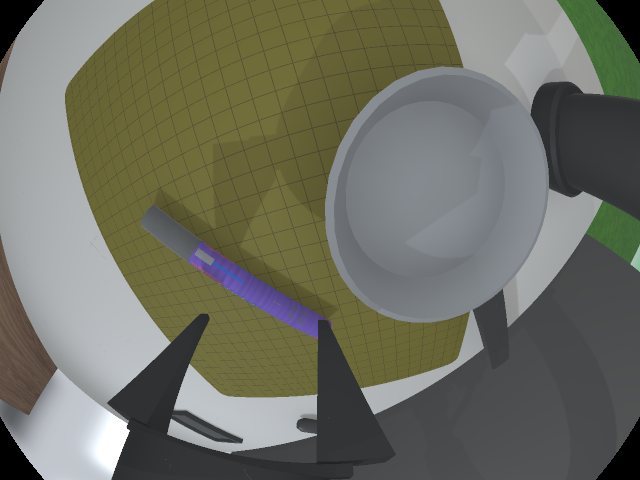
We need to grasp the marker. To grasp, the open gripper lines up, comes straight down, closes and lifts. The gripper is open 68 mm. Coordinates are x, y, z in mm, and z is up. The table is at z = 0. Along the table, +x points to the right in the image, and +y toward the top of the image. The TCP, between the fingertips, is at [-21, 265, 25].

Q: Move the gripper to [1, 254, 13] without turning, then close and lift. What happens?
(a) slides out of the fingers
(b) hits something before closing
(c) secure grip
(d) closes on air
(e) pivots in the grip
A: a
